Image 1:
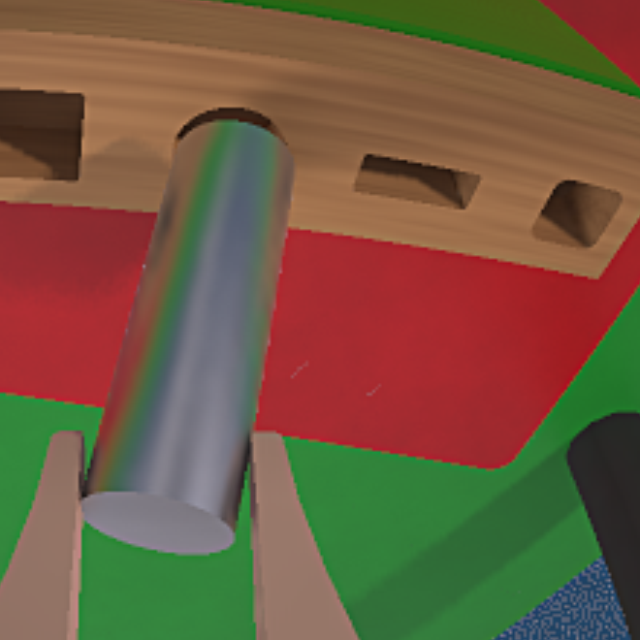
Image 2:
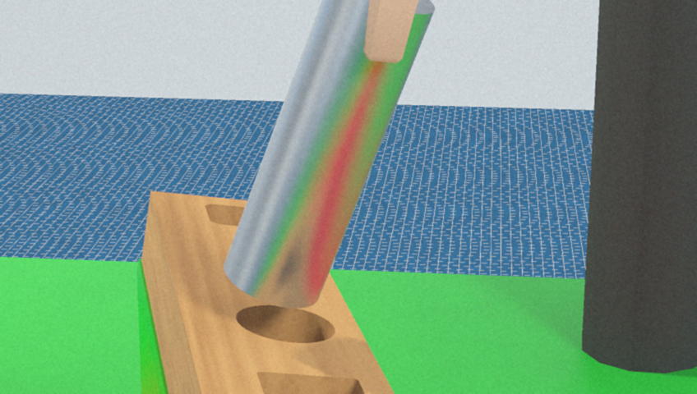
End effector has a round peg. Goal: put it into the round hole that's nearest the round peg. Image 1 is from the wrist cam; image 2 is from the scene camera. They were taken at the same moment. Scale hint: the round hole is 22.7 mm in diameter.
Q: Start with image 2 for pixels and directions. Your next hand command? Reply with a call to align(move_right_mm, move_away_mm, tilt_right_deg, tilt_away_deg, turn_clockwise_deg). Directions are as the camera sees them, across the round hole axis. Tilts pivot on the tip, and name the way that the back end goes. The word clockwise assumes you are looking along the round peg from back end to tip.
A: align(4.6, 1.3, -11, 8, 0)

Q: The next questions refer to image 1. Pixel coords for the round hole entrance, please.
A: (229, 154)

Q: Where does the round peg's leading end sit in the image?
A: (235, 165)

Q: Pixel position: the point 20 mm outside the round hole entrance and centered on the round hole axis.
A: (235, 219)

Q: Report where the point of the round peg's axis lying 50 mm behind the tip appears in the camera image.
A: (184, 395)

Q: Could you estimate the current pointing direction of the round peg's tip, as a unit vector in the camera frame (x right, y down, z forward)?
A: [0.19, -0.89, 0.41]

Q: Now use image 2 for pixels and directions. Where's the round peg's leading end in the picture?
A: (271, 280)

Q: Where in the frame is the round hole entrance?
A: (285, 323)

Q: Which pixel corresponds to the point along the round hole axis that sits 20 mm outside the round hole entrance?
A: (299, 240)

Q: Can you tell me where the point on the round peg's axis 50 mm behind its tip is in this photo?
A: (348, 81)

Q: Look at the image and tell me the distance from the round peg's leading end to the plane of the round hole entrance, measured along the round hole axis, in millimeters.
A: 10.2 mm

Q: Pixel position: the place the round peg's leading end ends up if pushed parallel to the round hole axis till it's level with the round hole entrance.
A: (265, 322)

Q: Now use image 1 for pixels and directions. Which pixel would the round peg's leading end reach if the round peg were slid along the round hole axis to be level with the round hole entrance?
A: (232, 135)
